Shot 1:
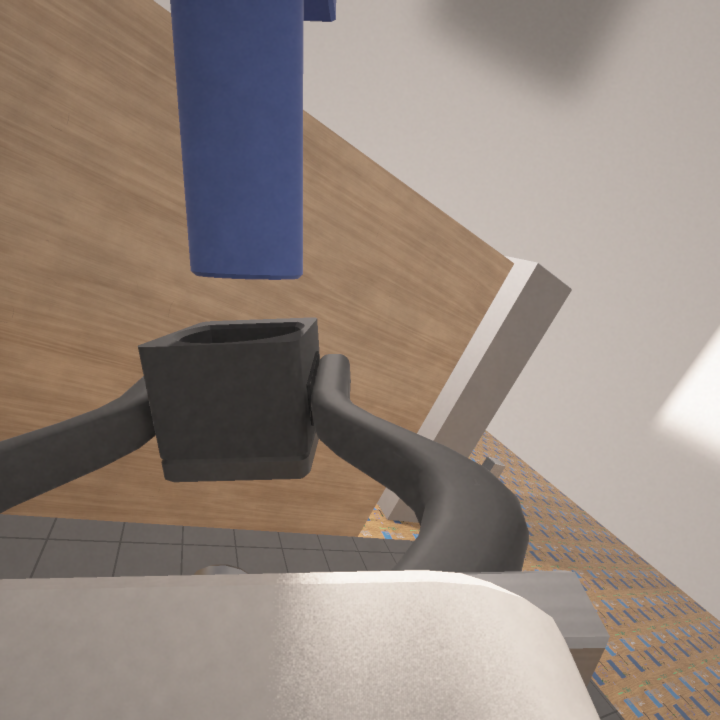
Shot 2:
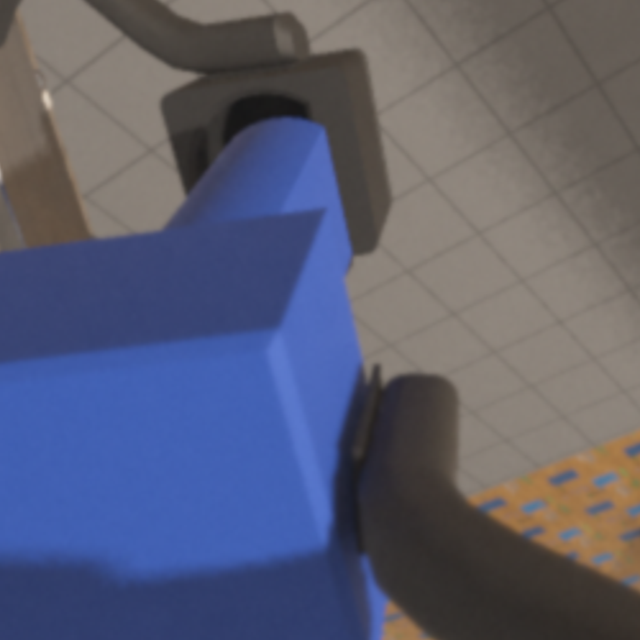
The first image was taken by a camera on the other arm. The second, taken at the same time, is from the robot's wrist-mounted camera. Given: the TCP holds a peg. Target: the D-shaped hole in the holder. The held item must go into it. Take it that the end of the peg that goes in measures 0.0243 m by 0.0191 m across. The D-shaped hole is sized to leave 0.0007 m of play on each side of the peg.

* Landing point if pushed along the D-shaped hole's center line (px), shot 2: [307, 179]
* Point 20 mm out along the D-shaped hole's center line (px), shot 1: [229, 234]
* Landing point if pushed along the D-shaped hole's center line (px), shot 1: [254, 325]
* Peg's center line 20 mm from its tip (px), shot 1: [245, 181]
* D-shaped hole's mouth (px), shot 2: [272, 176]
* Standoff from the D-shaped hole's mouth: 11.3 mm
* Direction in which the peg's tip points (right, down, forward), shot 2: [0.01, -0.53, 0.85]
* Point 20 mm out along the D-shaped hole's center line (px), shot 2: [243, 209]
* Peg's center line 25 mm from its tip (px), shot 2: [263, 261]
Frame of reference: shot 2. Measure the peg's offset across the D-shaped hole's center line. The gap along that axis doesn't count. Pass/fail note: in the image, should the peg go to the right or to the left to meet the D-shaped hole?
To the left
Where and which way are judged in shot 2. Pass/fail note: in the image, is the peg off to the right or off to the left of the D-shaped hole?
Off to the right
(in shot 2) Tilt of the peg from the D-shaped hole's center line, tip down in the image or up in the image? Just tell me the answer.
Up
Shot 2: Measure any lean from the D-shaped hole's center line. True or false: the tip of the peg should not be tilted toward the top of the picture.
True
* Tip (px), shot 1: [249, 276]
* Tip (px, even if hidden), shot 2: [294, 196]
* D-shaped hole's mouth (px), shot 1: [241, 329]
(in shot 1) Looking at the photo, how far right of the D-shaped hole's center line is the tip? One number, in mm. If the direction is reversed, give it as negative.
2.9
